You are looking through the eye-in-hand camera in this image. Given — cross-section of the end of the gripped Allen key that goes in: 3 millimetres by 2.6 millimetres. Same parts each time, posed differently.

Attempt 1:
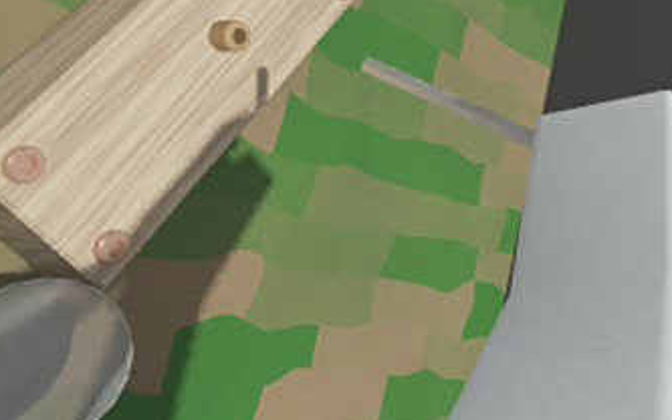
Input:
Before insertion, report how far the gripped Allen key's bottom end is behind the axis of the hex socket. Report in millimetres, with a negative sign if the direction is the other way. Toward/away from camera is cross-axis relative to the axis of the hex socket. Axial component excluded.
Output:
+3.2

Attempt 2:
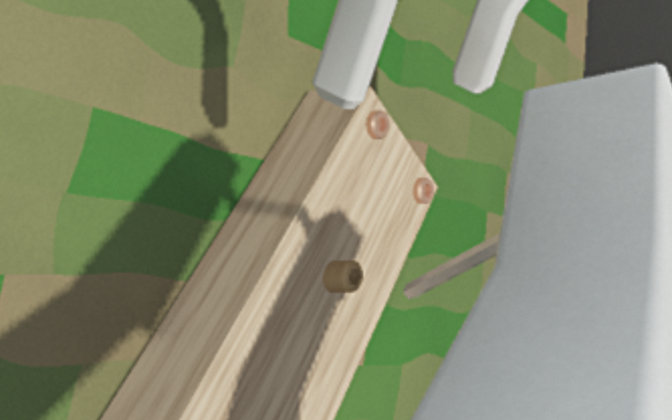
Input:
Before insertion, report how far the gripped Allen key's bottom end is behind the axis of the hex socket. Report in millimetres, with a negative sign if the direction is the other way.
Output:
-0.8

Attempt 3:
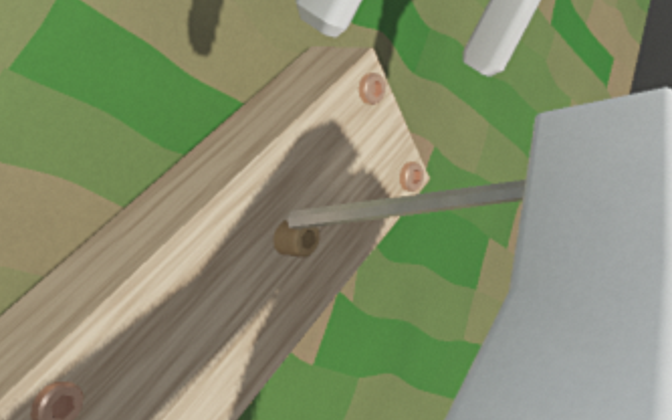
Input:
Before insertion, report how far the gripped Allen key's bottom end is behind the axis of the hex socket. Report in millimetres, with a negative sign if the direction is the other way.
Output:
-4.7

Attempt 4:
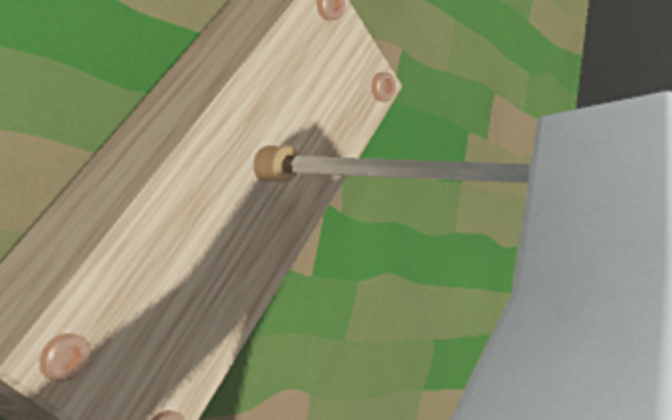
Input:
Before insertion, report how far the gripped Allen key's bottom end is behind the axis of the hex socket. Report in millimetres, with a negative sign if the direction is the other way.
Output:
0.0

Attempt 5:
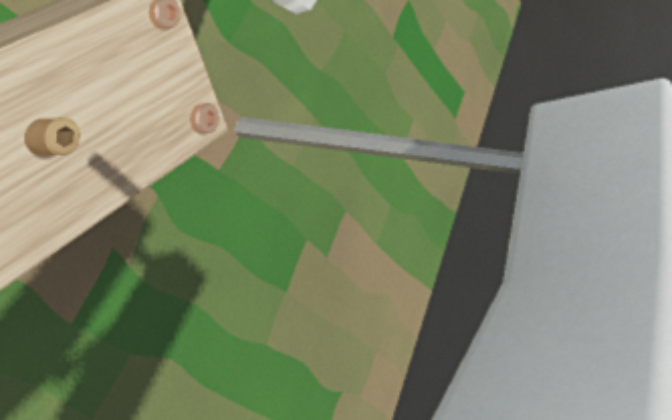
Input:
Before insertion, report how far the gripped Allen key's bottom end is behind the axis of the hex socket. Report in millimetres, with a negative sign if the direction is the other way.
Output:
+3.3

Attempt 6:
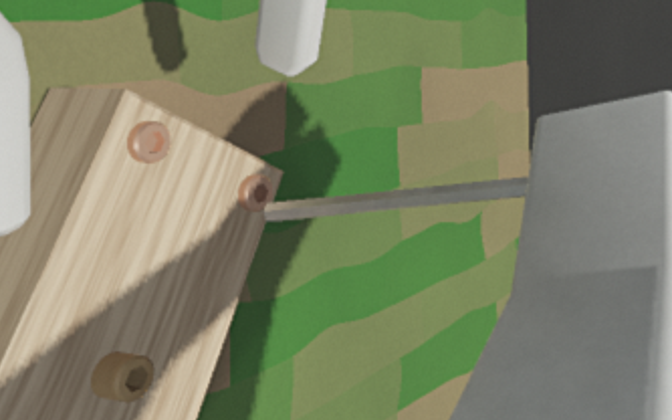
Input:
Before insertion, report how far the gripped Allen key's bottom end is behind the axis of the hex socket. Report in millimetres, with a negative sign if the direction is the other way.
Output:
+15.5

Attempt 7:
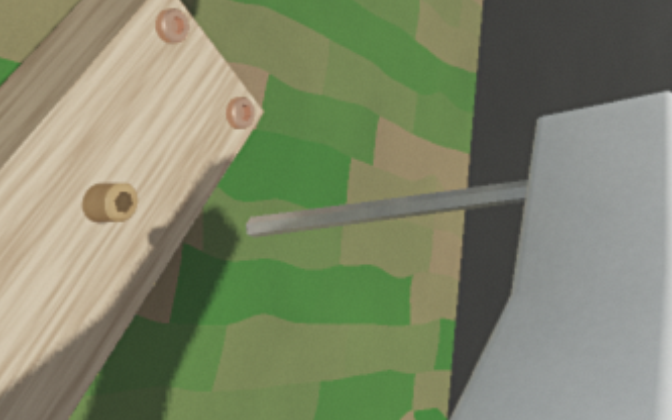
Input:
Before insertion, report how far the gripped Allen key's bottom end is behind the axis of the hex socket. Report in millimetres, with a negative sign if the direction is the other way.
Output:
+5.6

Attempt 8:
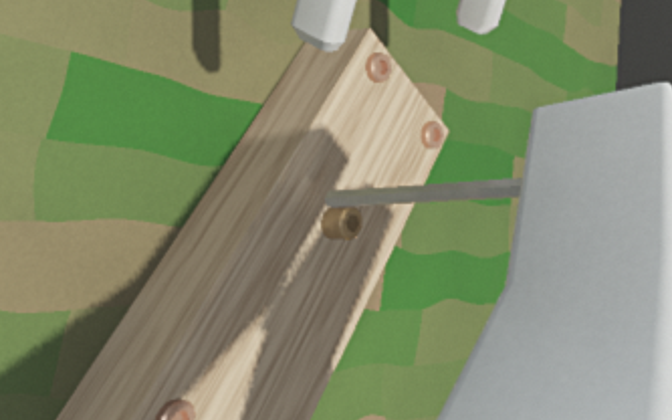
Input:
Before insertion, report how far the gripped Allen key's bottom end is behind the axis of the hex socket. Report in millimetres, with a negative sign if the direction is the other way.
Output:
-8.9
